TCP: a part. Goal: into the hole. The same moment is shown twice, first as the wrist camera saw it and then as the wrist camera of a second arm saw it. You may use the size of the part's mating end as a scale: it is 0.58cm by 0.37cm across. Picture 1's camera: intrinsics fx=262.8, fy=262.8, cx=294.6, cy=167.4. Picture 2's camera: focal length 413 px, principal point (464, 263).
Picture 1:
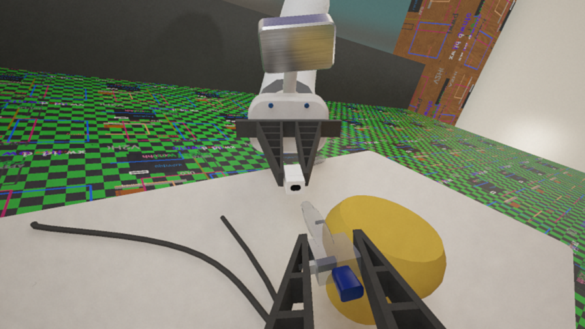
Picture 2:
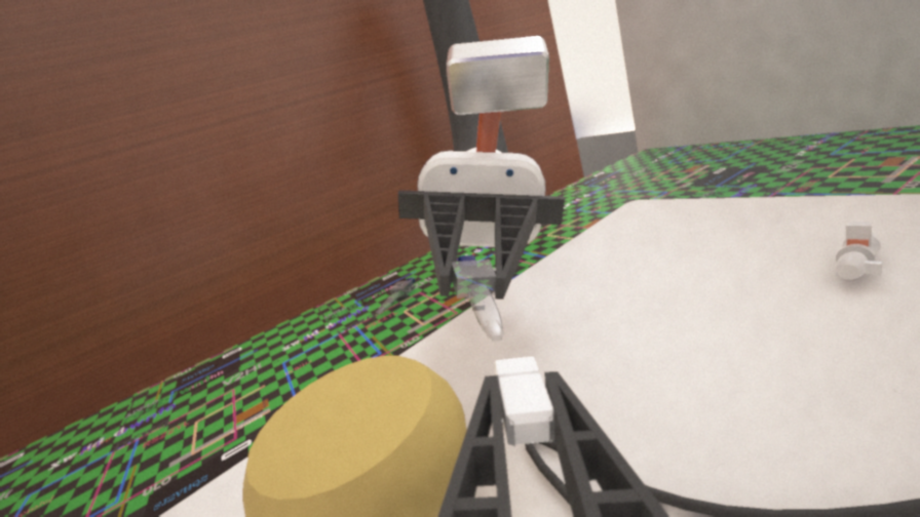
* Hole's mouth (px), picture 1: (295, 187)
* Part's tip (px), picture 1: (304, 203)
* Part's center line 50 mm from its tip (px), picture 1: (338, 267)
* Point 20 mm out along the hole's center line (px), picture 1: (300, 207)
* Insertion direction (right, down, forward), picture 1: [-0.12, -0.45, 0.89]
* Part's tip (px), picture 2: (497, 338)
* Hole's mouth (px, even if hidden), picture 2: (515, 372)
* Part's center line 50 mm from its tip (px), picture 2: (471, 272)
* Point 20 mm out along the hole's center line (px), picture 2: (505, 337)
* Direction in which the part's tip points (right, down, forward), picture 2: [0.15, 0.41, -0.90]
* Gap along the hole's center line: 18 mm
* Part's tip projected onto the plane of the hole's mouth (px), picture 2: (504, 370)
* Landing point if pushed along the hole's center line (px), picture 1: (300, 186)
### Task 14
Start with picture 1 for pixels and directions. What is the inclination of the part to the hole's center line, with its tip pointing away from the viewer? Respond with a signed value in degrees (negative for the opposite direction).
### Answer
4
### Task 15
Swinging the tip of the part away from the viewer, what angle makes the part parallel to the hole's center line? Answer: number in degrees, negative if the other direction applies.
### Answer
-4
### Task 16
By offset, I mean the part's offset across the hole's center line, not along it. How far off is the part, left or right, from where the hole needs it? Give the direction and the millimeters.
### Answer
3 mm right
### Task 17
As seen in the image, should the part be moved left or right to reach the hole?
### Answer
Left
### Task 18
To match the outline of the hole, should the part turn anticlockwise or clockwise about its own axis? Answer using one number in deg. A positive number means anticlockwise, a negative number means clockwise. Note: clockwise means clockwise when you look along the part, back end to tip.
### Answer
-5
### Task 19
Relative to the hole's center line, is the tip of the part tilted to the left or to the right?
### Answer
Left
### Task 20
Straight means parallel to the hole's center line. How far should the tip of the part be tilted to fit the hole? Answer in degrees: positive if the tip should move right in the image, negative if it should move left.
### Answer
+7°
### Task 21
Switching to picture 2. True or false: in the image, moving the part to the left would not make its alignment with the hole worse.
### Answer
False
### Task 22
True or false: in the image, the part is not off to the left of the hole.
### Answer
False
